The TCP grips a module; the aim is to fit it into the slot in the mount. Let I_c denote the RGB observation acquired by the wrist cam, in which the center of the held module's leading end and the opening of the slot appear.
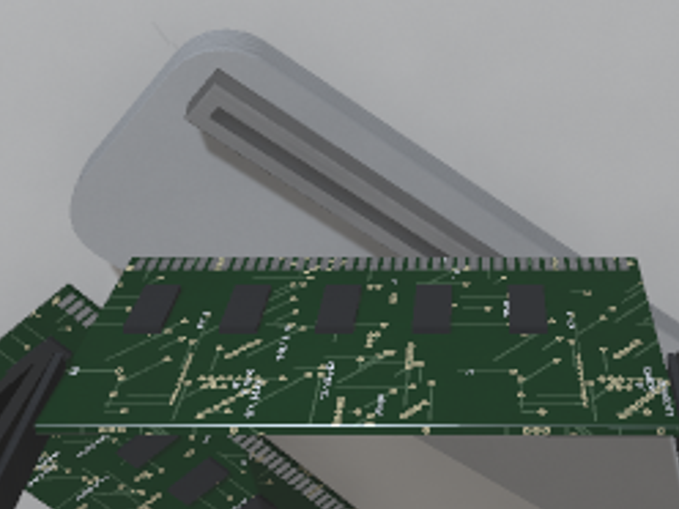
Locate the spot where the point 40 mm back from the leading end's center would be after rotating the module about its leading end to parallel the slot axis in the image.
[398, 448]
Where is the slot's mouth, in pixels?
[410, 238]
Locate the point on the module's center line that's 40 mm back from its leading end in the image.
[356, 423]
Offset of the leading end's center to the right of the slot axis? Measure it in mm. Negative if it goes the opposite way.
-4.9
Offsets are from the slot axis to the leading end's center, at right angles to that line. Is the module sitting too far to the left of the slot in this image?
Yes
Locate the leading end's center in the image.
[383, 260]
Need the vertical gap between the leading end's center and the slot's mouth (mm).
11.7 mm
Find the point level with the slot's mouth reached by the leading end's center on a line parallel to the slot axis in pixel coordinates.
[379, 219]
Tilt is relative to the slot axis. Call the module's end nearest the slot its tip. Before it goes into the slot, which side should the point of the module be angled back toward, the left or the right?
It should be angled back toward the left.
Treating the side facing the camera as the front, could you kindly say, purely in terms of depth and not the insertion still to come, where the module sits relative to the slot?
In front of it
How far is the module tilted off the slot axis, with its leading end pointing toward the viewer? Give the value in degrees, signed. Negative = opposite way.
-6
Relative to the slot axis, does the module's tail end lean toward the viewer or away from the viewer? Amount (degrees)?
toward, 6°
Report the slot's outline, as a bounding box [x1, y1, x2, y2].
[213, 109, 582, 351]
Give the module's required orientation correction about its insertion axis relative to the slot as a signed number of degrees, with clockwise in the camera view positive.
41°
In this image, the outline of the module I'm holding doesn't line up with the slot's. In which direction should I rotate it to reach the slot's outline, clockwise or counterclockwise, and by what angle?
Clockwise, 41°.
